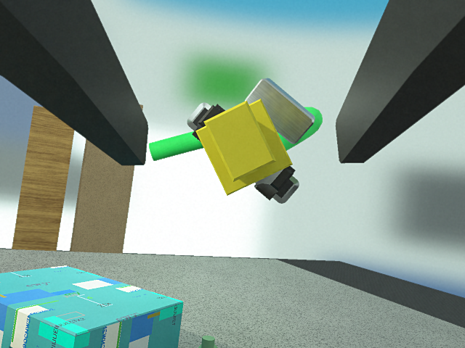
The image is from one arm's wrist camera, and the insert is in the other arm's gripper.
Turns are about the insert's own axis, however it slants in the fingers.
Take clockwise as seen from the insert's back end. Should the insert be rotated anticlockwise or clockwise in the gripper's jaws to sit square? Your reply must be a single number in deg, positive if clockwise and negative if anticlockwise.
24
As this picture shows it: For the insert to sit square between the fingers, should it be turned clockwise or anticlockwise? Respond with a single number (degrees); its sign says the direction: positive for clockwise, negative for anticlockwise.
-24
